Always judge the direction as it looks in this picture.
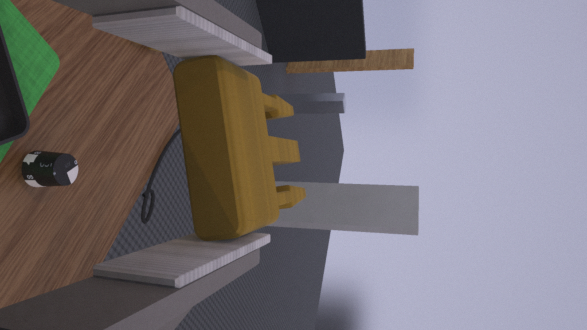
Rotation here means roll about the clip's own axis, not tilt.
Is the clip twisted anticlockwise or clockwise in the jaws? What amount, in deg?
Anticlockwise, 10°
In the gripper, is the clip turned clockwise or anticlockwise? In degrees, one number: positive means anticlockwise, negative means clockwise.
+10
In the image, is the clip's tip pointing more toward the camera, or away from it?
Away
